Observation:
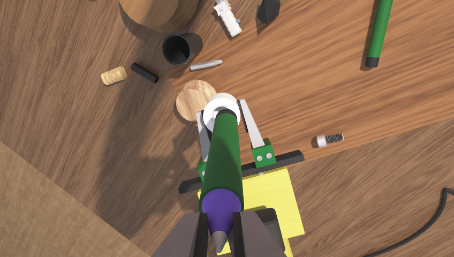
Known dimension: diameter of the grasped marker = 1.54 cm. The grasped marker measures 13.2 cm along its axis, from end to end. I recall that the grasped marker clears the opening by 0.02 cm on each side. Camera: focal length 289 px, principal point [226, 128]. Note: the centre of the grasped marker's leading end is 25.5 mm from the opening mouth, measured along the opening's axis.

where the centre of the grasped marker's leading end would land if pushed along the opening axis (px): [226, 112]
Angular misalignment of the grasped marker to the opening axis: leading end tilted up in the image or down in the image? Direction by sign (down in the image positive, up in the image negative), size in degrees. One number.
-4
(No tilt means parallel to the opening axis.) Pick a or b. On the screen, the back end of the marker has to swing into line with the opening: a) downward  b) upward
b
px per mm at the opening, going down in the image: 1.2
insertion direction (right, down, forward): [0.01, -0.22, 0.97]
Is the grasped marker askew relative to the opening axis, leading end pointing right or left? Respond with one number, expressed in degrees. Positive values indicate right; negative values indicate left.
0
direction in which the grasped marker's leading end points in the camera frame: [0.01, -0.30, 0.96]
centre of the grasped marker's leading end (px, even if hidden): [226, 119]
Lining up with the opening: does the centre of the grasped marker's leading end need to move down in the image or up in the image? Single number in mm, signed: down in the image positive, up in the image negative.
+2.9
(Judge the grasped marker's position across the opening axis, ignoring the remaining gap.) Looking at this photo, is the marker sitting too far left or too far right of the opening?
It's sitting too far right.
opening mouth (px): [221, 116]
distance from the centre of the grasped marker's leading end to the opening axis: 4.9 mm
